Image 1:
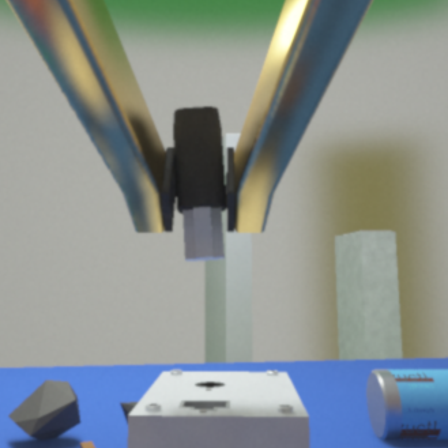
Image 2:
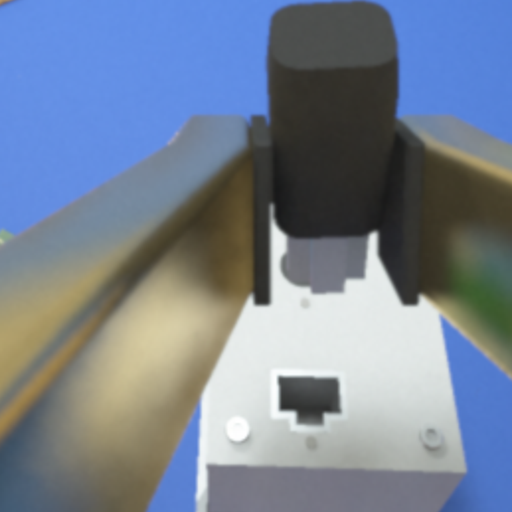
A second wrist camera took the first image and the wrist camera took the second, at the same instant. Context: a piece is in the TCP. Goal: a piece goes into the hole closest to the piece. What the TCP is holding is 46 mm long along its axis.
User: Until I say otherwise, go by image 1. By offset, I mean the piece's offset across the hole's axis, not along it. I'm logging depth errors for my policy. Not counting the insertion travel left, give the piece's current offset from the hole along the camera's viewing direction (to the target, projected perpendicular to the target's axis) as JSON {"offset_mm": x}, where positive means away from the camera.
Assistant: {"offset_mm": 4.7}

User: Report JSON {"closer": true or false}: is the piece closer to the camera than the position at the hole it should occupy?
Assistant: {"closer": false}

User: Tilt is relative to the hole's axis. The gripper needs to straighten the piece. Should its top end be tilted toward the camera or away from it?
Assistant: toward

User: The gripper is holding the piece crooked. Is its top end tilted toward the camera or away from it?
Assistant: away

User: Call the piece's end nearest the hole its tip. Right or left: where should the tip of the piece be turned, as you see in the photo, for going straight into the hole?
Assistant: left
